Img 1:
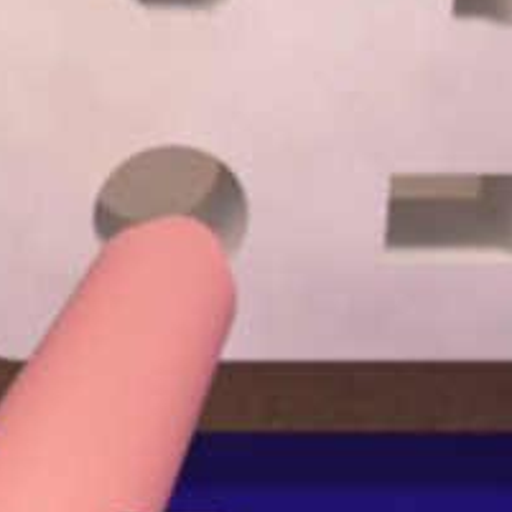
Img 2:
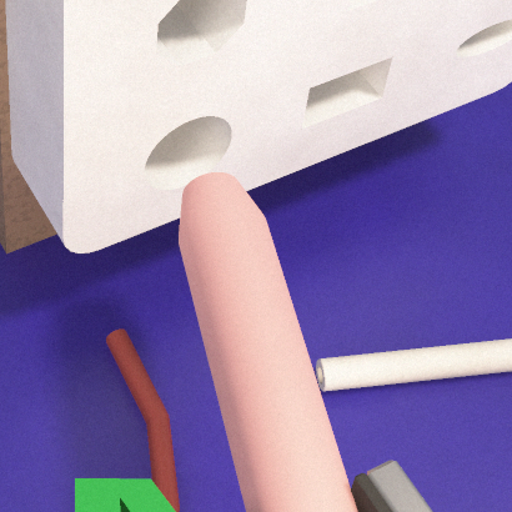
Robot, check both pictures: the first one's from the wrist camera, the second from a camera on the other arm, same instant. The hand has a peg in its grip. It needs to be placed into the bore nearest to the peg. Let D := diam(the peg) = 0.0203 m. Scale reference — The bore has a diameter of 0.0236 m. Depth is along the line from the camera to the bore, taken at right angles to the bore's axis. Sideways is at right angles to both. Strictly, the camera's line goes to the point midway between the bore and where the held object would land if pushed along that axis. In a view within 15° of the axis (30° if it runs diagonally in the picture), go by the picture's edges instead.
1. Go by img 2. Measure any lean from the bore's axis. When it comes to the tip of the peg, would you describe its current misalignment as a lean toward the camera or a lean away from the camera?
Away
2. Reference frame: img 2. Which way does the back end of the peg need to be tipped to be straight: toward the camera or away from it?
The back end needs to be tipped away from the camera.
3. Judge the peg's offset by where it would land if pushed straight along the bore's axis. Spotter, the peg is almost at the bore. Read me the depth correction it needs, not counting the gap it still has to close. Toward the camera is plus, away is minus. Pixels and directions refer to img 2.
+2.0 mm
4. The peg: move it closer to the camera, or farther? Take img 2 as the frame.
Closer
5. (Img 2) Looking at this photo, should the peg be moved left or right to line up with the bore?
It should be moved right.
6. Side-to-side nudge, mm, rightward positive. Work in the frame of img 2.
0.9 mm
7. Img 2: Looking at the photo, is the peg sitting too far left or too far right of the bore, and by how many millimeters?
Too far left, 0.9 mm
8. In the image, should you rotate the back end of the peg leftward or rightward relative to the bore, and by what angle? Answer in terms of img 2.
Rightward, 16°
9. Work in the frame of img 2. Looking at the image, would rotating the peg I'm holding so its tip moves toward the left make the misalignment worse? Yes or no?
No
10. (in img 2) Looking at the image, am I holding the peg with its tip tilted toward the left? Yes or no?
No
